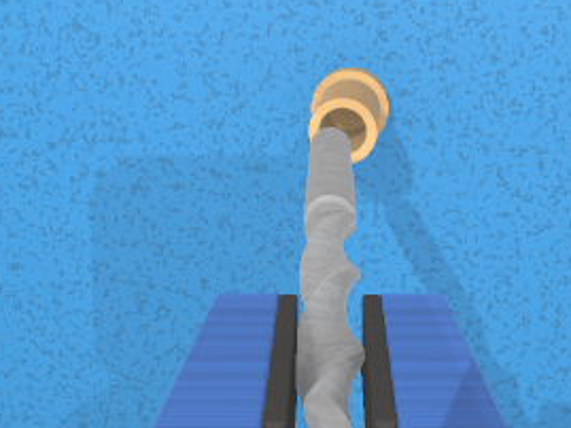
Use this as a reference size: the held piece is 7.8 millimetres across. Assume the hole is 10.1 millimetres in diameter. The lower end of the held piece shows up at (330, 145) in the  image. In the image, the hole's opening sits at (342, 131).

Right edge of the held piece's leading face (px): (346, 145)
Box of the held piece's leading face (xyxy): [314, 130, 346, 161]
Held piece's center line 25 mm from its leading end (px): (330, 186)
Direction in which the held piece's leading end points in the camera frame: [0.00, -0.27, 0.96]
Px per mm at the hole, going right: 4.7
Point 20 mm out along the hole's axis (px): (335, 156)
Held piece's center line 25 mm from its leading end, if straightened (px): (317, 183)
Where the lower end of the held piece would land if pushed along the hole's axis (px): (337, 125)
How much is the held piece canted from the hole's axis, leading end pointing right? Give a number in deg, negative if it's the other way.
-5
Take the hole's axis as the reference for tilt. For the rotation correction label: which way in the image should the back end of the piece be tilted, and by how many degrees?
Left, 5°
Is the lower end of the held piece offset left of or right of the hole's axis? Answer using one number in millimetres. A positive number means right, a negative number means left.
-1.2
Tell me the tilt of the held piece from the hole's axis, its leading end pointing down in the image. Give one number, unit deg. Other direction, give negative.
-1
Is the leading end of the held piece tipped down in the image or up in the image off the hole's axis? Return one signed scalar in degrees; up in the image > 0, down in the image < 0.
1
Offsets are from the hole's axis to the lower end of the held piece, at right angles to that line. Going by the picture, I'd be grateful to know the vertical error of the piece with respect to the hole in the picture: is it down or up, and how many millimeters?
Up, 1.3 mm
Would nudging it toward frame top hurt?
Yes
